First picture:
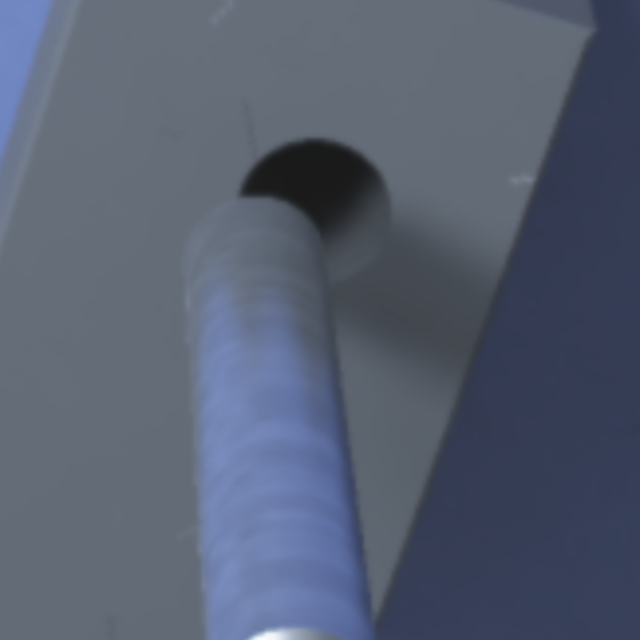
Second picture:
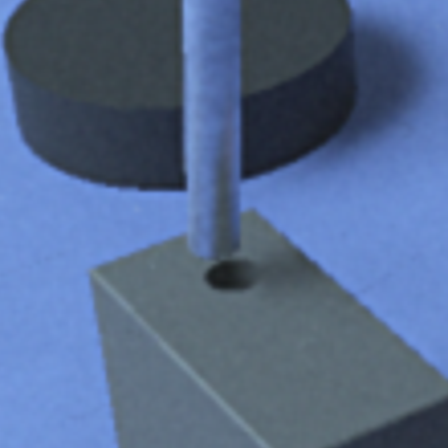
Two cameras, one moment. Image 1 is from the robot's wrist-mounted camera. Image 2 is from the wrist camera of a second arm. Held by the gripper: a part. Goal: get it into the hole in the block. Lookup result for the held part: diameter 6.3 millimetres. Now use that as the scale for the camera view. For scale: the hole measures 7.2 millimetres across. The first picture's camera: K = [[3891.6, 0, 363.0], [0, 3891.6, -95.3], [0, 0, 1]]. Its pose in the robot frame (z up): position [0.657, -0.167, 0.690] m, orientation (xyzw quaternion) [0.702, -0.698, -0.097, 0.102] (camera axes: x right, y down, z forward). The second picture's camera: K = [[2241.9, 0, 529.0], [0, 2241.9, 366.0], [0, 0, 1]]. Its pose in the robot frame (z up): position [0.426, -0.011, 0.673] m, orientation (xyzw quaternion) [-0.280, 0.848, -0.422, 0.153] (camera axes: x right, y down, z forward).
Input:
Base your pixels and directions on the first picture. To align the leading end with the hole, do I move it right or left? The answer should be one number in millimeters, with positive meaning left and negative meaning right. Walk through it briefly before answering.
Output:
Leading end at (254, 254), hole at (314, 211)
Gap along the axis ≈ 5.4 mm
Pushed straight in, it lands at (256, 212)
Its miss has a component of 57.7 px left
Scale that way ≈ 21.61 px/mm
Offset = 57.7 / 21.61 = 2.7 mm
Final answer: -2.7
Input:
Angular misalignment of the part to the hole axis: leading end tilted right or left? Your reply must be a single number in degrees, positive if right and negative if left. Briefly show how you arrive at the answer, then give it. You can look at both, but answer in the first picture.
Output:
Leading end at (254, 254)
30 mm back along its center line: (286, 600)
If it were straight, that would be at (237, 546)
The difference has a component of 51.5 px right
At about 26.57 px/mm, that's 51.5 / 26.57 = 1.9 mm
Its rear end leans asin(1.9 / 30) = 4° that way, so its leading end points left
Final answer: -4
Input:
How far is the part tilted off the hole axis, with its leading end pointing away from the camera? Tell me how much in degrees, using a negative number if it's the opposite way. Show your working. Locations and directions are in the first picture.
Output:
If it were straight, the part would be seen about 21° from end-on
It's seen about 26° from end-on
Its rear end leans 26 - 21 = 5° away from the camera, so its leading end points towards the camera
Final answer: -5
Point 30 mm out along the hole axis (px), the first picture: (309, 485)
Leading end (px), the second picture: (214, 248)
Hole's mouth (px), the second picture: (234, 275)
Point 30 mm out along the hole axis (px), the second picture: (207, 56)
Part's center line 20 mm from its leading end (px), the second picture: (213, 101)
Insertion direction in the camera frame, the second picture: [0.02, 0.80, 0.60]
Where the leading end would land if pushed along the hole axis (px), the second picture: (219, 285)
